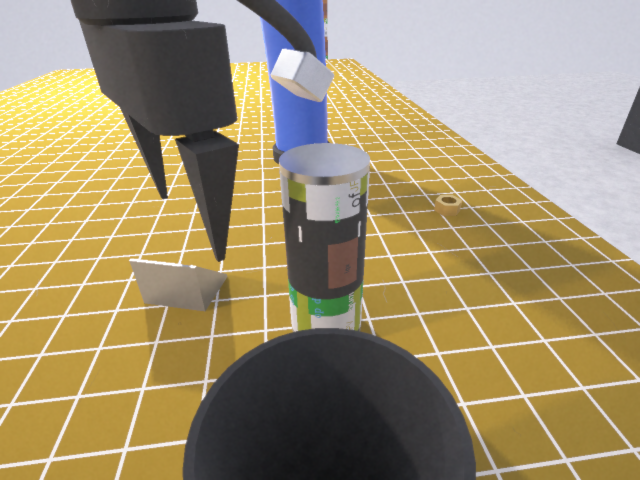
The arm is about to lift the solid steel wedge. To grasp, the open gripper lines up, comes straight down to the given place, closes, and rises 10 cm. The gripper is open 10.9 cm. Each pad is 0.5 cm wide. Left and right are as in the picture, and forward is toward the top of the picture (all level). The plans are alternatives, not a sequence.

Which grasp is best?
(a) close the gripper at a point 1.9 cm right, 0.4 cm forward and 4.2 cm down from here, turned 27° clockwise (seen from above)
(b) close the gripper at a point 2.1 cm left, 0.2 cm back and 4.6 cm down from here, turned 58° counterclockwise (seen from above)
(b)
